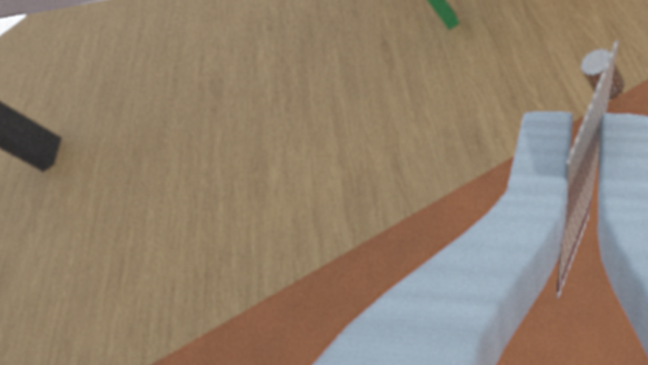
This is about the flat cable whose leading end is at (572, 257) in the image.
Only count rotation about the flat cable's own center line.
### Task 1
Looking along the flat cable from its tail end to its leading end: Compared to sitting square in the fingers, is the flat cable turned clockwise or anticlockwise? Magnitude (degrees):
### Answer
17 degrees clockwise

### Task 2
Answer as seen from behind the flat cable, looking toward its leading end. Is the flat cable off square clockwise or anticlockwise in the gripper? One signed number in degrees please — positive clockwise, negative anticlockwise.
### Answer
17

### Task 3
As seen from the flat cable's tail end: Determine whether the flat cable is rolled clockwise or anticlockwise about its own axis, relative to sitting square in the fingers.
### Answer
clockwise
